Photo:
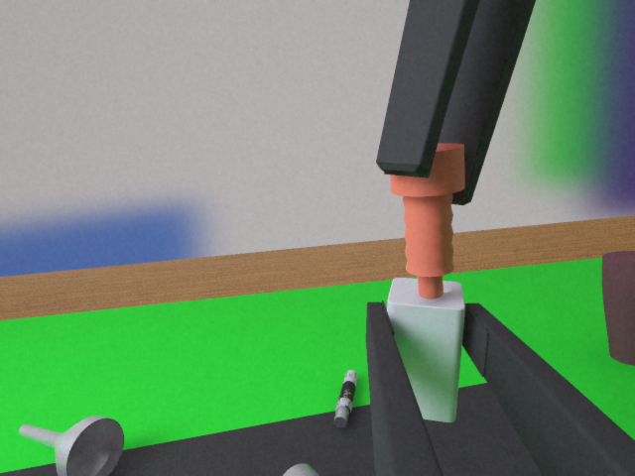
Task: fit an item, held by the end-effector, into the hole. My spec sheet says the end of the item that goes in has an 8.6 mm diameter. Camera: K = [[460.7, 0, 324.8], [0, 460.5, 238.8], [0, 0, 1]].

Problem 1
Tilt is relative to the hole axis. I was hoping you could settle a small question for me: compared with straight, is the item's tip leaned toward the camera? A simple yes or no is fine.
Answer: No
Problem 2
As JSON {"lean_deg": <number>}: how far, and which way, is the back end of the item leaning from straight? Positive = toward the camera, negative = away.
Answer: {"lean_deg": 3}
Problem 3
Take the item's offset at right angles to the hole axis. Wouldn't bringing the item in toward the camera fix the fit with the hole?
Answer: No
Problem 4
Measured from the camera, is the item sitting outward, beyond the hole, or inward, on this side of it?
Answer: Inward
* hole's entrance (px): (439, 288)
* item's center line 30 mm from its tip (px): (427, 210)
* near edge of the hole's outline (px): (439, 292)
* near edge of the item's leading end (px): (430, 298)
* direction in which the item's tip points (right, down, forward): [0.10, 0.95, 0.28]
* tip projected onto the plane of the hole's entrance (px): (430, 299)
